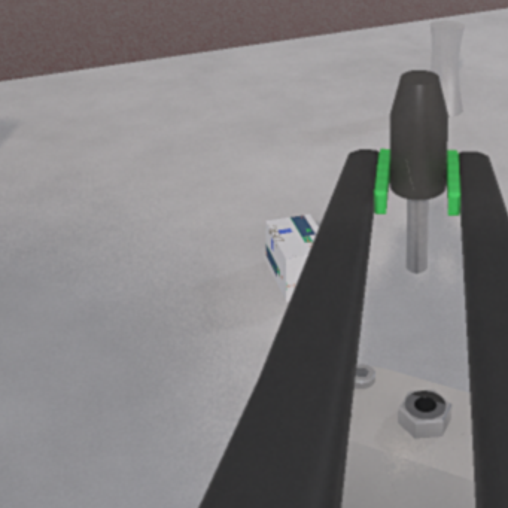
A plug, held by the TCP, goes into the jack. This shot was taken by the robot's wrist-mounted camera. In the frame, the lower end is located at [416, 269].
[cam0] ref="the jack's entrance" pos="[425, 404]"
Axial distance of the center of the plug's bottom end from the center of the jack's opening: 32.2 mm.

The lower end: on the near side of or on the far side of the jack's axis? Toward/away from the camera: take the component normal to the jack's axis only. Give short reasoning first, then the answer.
Lower end at [416, 269], jack at [425, 404]
Gap along the axis ≈ 32.2 mm
Pushed straight in, it lands at [408, 409]
Its miss has a component of 5.7 px to the near side
Scale that way ≈ 3.45 px/mm
Offset = 5.7 / 3.45 = 1.7 mm
Answer: Near side
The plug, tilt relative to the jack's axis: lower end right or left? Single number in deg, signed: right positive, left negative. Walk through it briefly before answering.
Lower end at [416, 269]
30 mm back along its center line: [419, 125]
If it were straight, that would be at [424, 120]
The difference has a component of 5.5 px left
At about 5.73 px/mm, that's 5.5 / 5.73 = 1.0 mm
Its tail end leans asin(1.0 / 30) = 2° that way, so its lower end points right
Answer: 2
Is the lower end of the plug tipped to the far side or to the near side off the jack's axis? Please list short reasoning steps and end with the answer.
If it were straight, the plug would be seen about 58° from end-on
It's seen about 54° from end-on
Its tail end leans 58 - 54 = 4° to the near side, so its lower end points to the far side
Answer: Far side
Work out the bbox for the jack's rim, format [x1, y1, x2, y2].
[413, 396, 437, 412]
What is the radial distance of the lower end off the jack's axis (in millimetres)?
3.6
